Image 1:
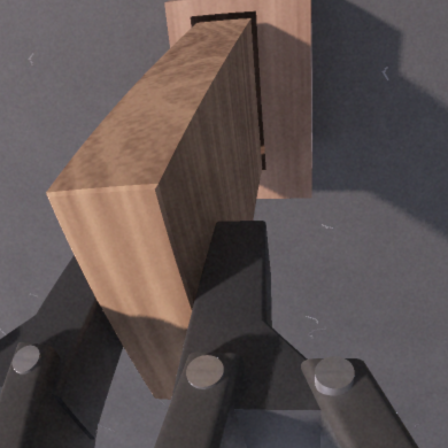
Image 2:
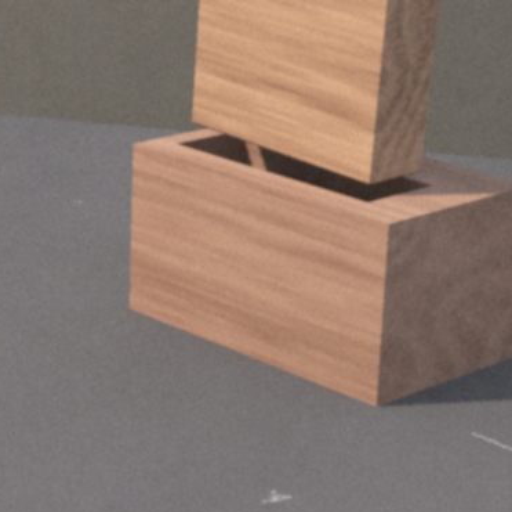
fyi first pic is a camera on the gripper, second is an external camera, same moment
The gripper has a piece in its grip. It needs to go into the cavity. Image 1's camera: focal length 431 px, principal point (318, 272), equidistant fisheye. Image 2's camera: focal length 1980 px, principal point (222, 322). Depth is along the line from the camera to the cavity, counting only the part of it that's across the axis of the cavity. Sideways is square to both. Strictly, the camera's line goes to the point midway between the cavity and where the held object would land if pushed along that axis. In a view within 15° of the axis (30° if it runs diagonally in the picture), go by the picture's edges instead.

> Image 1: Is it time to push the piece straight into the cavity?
Yes. It's lined up and straight, so slide it straight in.
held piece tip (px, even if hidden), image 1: (231, 98)
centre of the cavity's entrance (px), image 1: (230, 97)
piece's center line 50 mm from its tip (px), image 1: (196, 186)
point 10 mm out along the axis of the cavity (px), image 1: (224, 108)
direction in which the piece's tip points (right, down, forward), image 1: [-0.01, -0.71, 0.70]
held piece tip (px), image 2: (303, 147)
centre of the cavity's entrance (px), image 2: (301, 164)
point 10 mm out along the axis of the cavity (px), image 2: (303, 117)
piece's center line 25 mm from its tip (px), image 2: (313, 30)
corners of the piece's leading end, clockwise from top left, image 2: (194, 123), (244, 113), (417, 172), (368, 184)
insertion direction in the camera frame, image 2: [-0.04, 0.94, 0.34]
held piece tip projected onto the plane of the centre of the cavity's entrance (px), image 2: (302, 162)
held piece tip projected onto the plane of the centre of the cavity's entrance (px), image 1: (233, 95)
